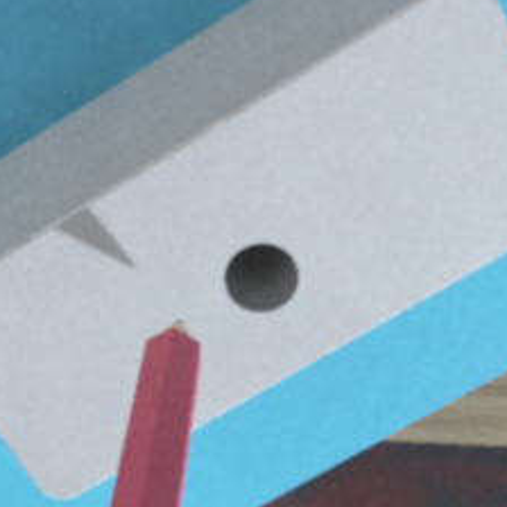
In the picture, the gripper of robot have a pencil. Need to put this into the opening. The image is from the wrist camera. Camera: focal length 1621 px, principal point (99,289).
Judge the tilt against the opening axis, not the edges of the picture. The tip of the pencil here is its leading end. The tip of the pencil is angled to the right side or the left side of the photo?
It is angled to the right side.
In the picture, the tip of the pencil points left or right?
right
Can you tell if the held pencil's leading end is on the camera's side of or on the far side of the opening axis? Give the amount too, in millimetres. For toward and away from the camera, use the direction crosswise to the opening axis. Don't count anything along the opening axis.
2.9 mm to the far side
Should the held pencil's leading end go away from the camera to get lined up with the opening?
No
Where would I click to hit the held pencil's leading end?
(178,322)
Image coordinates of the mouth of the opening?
(261,278)
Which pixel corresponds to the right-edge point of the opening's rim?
(298,273)
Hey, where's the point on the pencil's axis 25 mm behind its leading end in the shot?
(166,389)
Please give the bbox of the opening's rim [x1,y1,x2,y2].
[224, 243, 298, 312]
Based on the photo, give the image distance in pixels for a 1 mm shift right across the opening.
6.1
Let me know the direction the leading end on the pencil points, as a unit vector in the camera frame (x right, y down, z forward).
[0.12, -0.38, 0.92]
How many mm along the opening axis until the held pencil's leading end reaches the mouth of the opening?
7.7 mm
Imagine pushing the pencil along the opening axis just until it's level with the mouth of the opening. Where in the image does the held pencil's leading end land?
(177,304)
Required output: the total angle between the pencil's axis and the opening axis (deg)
5
